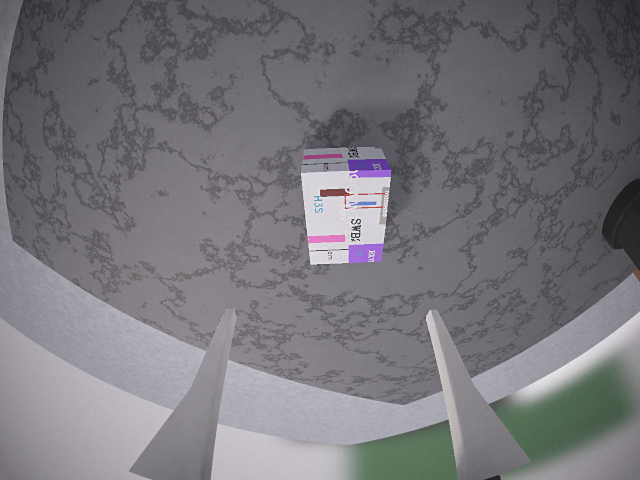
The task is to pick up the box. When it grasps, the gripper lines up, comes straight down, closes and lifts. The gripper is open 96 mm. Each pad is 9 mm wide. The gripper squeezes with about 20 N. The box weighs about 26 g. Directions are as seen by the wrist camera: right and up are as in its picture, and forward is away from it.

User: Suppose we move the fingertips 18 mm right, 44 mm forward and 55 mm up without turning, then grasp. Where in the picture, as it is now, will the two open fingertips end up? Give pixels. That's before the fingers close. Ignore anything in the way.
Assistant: [281, 207] and [429, 212]

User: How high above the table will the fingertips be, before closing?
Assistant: 19 mm

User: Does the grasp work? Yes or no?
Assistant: Yes

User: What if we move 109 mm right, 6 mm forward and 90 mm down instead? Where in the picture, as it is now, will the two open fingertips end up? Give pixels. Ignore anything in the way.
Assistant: [428, 440] and [539, 410]

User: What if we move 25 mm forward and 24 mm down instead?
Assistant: [249, 339] and [410, 340]

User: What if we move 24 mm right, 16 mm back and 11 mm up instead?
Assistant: [277, 298] and [485, 295]

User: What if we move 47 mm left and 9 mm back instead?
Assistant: [146, 309] and [336, 322]

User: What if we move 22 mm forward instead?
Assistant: [246, 302] and [414, 304]

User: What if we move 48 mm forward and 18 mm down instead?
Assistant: [257, 320] and [400, 321]

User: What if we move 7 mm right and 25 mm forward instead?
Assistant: [258, 302] and [423, 302]

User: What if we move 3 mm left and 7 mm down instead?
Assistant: [230, 324] and [421, 326]
